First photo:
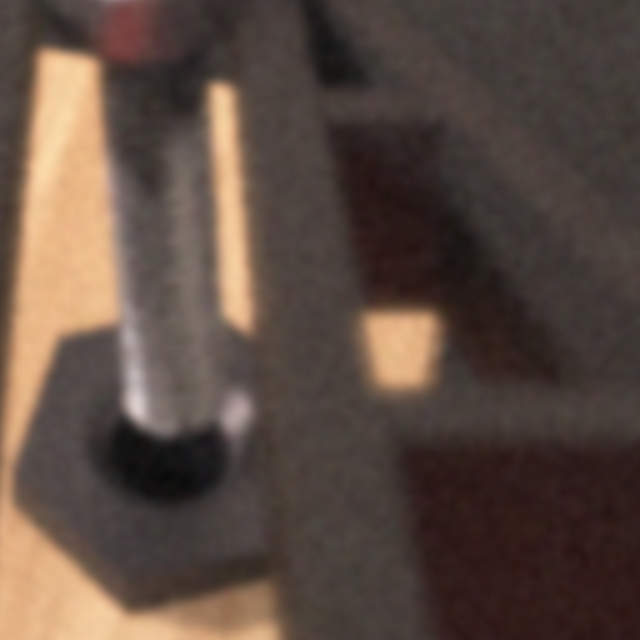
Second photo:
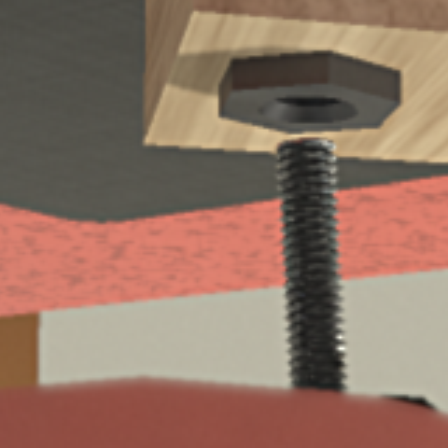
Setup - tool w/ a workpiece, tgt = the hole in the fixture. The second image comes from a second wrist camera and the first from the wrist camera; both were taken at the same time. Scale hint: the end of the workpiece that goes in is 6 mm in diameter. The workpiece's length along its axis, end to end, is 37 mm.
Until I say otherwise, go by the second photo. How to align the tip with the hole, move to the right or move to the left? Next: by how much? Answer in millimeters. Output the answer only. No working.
0.3 mm right
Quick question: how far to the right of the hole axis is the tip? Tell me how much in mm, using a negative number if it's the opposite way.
-0.3
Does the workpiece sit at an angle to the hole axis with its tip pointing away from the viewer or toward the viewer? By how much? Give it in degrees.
0°
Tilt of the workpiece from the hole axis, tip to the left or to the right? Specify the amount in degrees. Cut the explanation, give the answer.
3° left
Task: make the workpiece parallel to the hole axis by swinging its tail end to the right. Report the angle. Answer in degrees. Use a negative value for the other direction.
-3
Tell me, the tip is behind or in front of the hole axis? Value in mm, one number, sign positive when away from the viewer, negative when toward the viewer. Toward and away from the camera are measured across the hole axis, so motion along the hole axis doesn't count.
0.3
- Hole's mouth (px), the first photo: x=170, y=433
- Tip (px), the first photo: x=176, y=392
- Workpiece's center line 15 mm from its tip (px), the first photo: x=164, y=213
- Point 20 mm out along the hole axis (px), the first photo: x=175, y=194
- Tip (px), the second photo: x=305, y=144
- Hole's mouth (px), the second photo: x=308, y=110
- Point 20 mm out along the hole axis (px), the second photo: x=307, y=314
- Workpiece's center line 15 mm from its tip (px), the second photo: x=313, y=296
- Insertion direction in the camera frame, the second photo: [0.00, -1.00, 0.09]
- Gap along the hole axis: 3.3 mm
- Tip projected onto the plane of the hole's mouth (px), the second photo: x=305, y=111
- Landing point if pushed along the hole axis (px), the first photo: x=175, y=428
